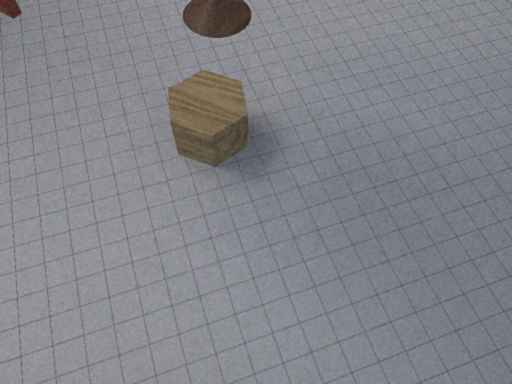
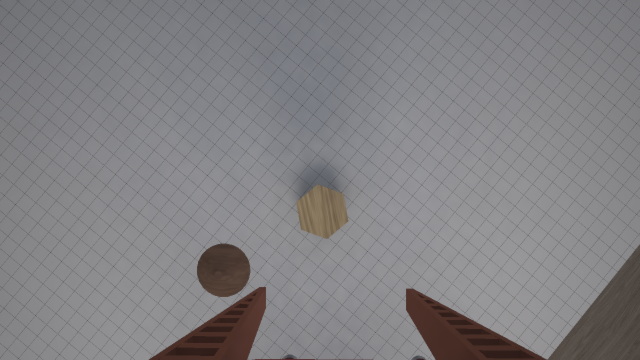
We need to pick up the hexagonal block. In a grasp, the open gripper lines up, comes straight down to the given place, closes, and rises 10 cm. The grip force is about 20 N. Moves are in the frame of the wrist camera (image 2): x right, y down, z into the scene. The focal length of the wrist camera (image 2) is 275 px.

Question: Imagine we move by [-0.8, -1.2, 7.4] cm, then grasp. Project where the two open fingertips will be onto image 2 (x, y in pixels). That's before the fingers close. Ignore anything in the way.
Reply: [274, 243] and [367, 244]

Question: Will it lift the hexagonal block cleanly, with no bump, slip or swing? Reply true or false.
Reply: false

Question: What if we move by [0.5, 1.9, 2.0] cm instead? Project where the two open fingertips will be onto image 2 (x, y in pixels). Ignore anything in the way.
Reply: [280, 314] and [403, 315]

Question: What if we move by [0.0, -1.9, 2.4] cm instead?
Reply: [273, 249] and [393, 250]

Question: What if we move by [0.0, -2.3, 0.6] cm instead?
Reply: [267, 251] and [402, 252]

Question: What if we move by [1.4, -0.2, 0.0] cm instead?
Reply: [293, 293] and [433, 295]

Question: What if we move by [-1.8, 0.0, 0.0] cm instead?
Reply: [231, 297] and [372, 299]

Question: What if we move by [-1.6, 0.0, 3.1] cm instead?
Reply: [249, 276] and [365, 278]

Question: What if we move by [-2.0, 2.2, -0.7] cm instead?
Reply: [223, 346] and [370, 347]
